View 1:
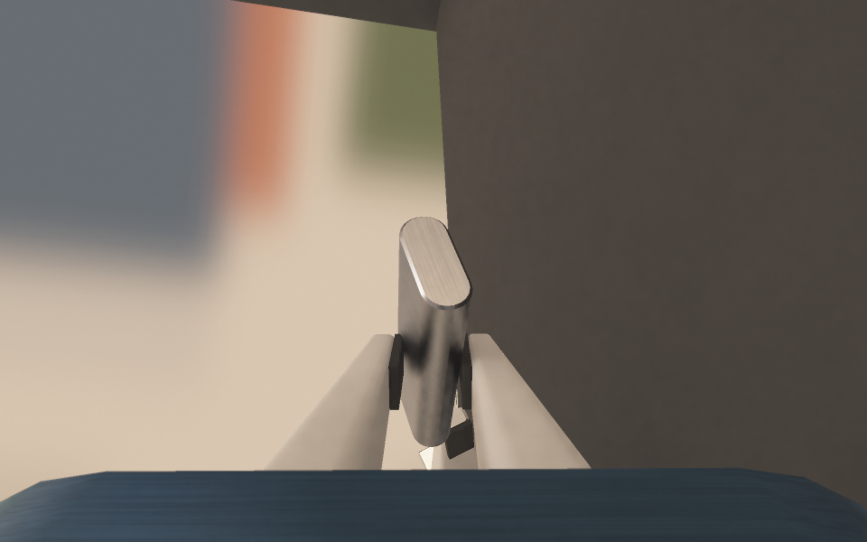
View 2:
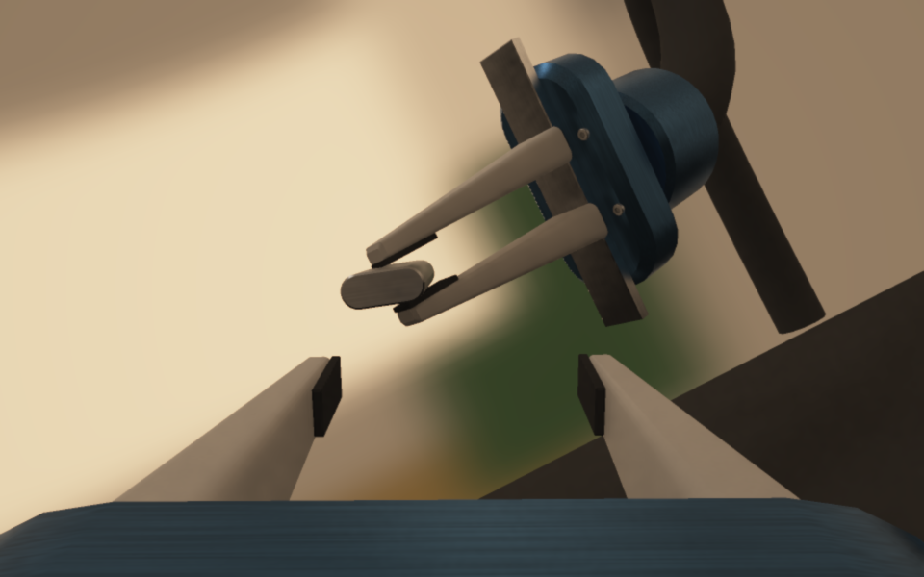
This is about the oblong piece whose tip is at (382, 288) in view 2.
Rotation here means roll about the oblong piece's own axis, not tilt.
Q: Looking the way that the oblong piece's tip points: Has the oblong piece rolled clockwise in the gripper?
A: No
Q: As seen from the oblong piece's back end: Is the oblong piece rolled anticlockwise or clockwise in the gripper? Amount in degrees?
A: 18 deg anticlockwise
